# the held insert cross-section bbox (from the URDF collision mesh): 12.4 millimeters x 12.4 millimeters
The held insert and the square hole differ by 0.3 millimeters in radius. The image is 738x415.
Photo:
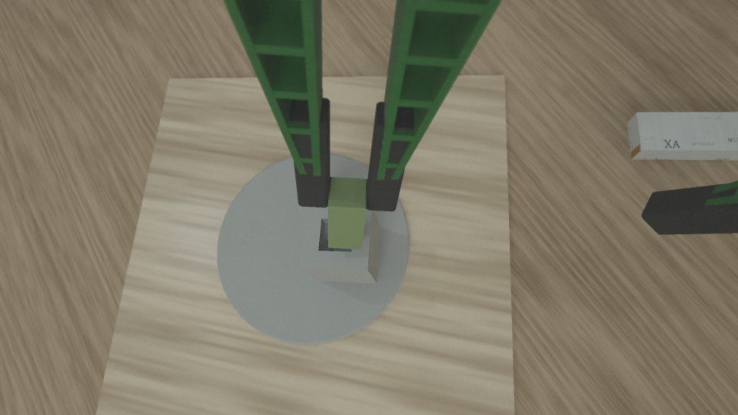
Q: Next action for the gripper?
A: Tilt the held insert's back end 10.2° to the left and 14.9° toward the bottom of the picture, pivoting on its tip. Roll it 2.6° clockwise, as seen from its back end. Shift the held insert 4.6 mm to the left and 1.3 mm toward the top of the picture. Then push it straight in.
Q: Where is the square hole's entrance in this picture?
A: [336, 234]
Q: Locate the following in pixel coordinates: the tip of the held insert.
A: [345, 234]
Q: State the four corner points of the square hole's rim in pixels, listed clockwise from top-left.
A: [321, 218], [353, 219], [351, 251], [318, 250]
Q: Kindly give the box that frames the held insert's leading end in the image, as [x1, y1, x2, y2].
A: [329, 220, 361, 249]
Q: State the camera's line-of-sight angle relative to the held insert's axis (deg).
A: 29.1°
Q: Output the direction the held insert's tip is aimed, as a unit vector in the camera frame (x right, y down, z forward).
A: [-0.07, 0.54, 0.84]
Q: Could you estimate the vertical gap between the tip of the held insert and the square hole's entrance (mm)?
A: 5.0 mm
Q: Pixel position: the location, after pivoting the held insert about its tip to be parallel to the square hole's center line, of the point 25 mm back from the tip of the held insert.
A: [333, 215]
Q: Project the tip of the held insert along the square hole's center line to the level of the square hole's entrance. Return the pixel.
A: [347, 237]
